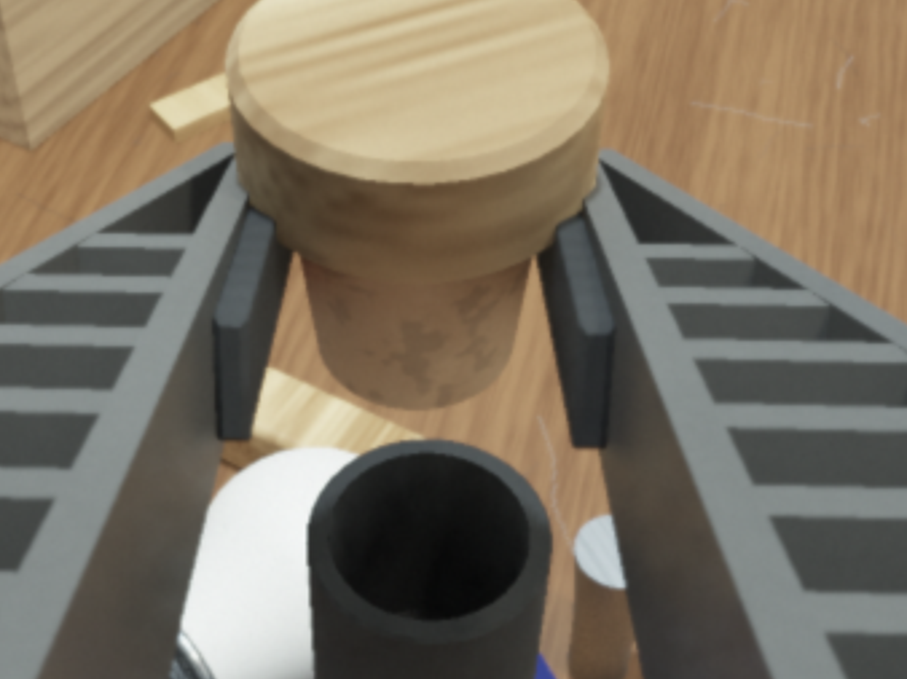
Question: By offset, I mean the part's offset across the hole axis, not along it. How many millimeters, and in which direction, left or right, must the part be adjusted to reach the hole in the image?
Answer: 1.7 mm, right

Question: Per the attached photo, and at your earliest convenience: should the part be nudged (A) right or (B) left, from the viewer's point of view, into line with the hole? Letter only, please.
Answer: A

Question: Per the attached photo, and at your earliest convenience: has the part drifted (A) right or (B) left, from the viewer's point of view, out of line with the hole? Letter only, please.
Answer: B
